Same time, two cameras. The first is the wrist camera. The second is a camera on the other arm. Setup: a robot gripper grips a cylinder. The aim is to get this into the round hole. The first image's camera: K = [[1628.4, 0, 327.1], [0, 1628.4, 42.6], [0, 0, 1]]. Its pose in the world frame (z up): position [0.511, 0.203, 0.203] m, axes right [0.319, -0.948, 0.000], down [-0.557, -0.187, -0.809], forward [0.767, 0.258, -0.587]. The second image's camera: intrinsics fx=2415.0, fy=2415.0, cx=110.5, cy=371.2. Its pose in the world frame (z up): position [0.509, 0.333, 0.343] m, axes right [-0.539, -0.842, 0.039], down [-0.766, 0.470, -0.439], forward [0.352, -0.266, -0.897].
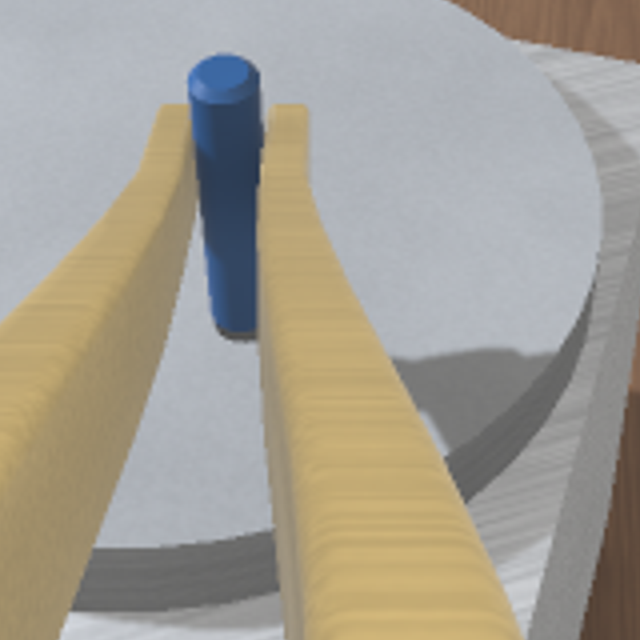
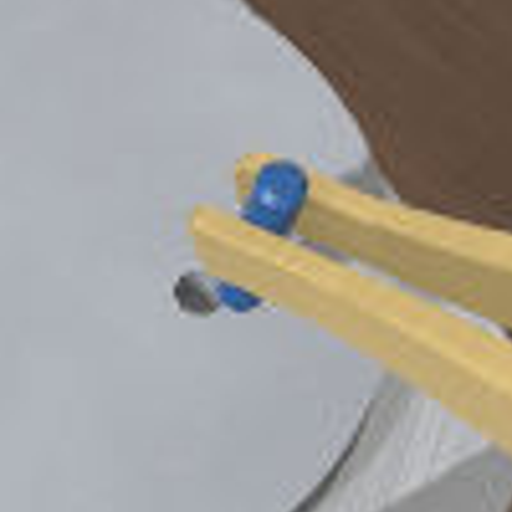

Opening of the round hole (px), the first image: (245, 319)
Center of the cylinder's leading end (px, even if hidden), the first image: (242, 312)
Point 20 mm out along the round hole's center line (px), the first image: (238, 154)
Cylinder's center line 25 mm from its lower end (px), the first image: (226, 109)
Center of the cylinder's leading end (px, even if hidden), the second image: (239, 292)
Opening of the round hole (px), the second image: (199, 292)
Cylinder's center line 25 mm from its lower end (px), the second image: (276, 197)
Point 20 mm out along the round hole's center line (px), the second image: (212, 207)
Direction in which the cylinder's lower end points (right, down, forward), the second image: [-0.11, 0.37, 0.92]
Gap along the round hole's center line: 6.1 mm
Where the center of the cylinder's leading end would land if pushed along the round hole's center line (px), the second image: (234, 316)
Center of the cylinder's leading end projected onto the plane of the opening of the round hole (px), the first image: (244, 360)

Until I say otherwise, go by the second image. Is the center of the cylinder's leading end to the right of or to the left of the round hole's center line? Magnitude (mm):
Right, 4.5 mm

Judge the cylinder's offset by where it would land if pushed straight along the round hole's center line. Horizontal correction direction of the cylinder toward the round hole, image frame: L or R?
L

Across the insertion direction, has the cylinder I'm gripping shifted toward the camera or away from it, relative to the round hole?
It has shifted toward the camera.

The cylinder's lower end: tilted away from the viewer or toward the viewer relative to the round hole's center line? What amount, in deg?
Away, 4°

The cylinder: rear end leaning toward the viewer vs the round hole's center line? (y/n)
Yes

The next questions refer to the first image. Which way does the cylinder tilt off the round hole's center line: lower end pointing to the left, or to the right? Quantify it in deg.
Right, 1°

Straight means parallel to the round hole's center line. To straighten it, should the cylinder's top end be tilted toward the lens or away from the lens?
Away from the lens, 6 degrees.

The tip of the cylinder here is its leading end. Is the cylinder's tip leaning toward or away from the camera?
It's leaning away from the camera.
